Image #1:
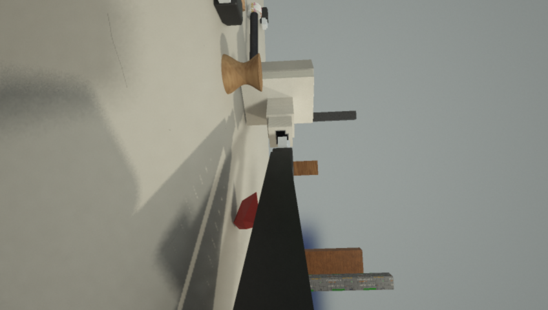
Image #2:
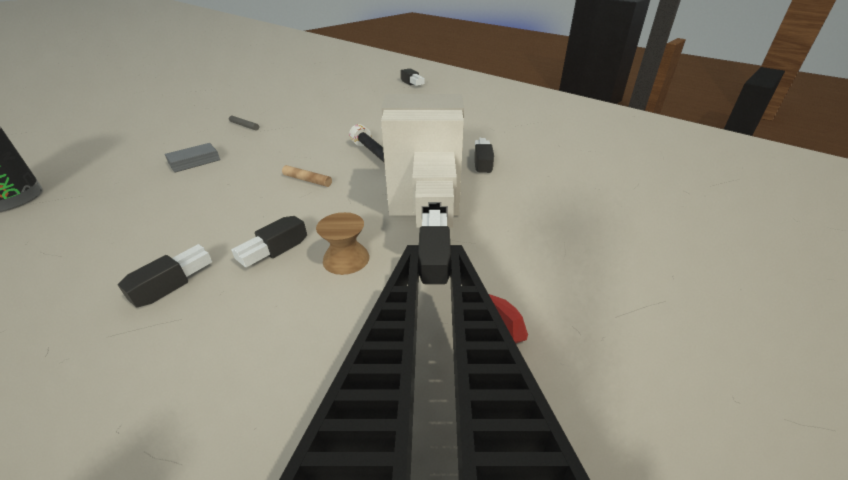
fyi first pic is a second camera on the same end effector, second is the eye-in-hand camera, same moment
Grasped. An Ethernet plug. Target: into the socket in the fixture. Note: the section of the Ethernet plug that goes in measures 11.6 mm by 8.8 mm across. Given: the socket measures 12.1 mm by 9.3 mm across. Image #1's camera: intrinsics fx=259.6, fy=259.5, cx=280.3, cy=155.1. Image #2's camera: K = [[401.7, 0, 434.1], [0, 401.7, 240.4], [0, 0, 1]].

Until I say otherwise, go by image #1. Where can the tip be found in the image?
(282, 142)

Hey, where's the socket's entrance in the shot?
(280, 137)

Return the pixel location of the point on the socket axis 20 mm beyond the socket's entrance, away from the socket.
(280, 152)

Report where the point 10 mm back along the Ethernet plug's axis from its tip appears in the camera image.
(282, 150)

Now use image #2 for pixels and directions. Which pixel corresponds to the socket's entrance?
(434, 212)

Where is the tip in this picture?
(434, 219)

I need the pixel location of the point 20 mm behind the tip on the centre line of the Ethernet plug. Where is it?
(434, 244)

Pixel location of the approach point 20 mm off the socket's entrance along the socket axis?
(434, 236)

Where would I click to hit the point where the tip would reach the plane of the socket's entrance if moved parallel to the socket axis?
(434, 210)

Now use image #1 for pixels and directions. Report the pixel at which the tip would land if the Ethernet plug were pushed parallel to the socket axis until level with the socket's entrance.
(282, 137)

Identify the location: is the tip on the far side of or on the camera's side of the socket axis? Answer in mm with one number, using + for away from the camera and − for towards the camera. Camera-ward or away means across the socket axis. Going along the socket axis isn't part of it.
-0.1

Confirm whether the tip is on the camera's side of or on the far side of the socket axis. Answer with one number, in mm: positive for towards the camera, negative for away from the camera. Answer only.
0.1

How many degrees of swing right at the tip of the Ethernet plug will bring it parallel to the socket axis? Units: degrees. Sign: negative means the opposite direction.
0

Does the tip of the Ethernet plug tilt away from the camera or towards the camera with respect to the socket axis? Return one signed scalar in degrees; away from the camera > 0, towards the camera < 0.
0

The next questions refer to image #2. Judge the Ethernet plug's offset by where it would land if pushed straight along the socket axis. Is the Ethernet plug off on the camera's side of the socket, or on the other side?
the camera's side

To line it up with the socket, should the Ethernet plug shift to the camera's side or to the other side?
the other side
